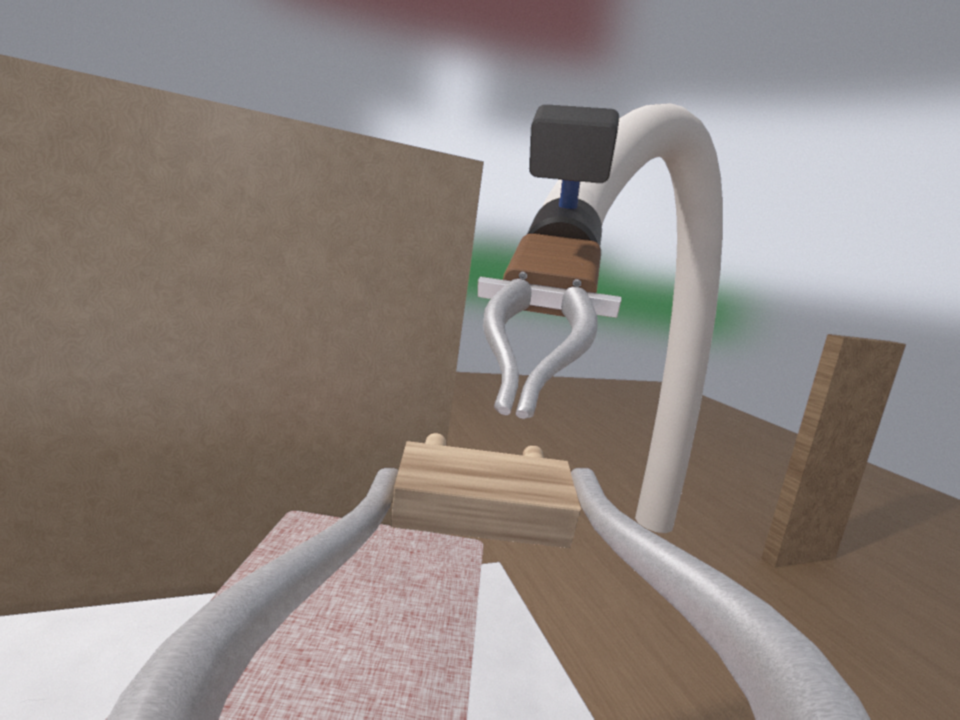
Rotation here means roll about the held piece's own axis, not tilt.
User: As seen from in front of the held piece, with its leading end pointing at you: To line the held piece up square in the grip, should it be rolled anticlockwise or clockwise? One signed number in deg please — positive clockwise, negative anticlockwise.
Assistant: 8
